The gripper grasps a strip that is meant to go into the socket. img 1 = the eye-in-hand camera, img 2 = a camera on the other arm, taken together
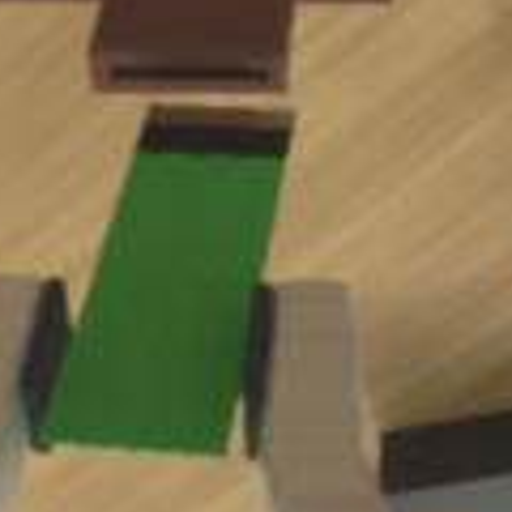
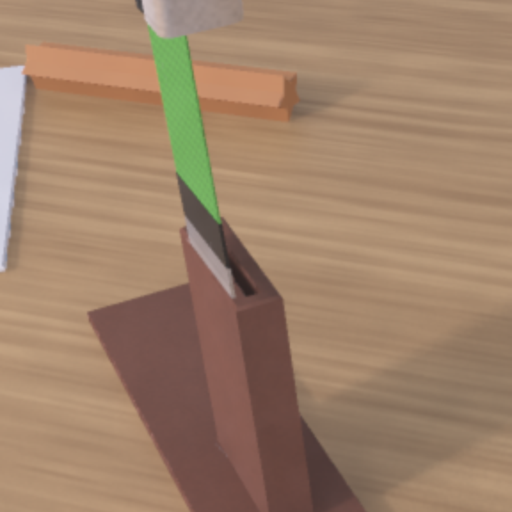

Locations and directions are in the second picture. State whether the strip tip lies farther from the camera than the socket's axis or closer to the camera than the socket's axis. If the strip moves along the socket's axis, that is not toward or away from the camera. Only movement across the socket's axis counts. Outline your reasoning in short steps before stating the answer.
The second picture: tip at (211, 268), socket at (228, 259)
The first picture: tip at (223, 107), socket at (186, 73)
Let g be the gap along the axis, d the offset away from the second picture's camera, and s the offset to the right in the second picture
s ≈ -2.3 mm
In the second picture it looks -0.8 mm out along the axis: 0.86 g + 0.51 d = -0.8
In the first picture it looks 5.0 mm across the axis (right is positive): -1.0 d + 0.02 s = 5.0
Solving: g = 2.1 mm, d = -5.0 mm
=> Closer

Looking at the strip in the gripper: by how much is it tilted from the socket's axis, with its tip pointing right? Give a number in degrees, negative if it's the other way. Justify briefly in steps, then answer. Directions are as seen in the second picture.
Tip at (211, 268)
20 mm back along its center line: (183, 120)
If it were straight, that would be at (186, 124)
The difference has a component of 2.7 px left
At about 8.52 px/mm, that's 2.7 / 8.52 = 0.3 mm
Its back end leans asin(0.3 / 20) = 1° that way, so its tip points right
=> +1

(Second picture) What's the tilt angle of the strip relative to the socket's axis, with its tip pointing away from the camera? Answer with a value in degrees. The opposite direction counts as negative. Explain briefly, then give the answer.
If it were straight, the strip would be seen about 59° from end-on
It's seen about 63° from end-on
Its back end leans 63 - 59 = 4° farther from the camera, so its tip points closer to the camera
=> -4

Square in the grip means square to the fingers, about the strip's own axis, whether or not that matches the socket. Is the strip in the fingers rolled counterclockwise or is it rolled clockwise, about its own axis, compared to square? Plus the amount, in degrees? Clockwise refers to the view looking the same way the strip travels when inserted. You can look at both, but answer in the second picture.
0°
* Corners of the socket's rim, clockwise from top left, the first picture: (108, 67), (265, 68), (266, 80), (109, 78)
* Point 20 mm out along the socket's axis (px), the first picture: (167, 172)
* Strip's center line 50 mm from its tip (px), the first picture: (144, 399)
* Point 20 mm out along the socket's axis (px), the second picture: (205, 118)
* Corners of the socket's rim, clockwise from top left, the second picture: (200, 229), (211, 226), (258, 292), (246, 295)
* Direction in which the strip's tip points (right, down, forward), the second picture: [0.09, 0.82, 0.56]
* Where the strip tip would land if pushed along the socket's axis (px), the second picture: (214, 282)
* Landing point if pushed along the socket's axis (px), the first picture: (224, 98)

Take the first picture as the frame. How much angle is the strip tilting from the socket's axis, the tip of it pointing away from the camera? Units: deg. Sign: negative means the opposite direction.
-1
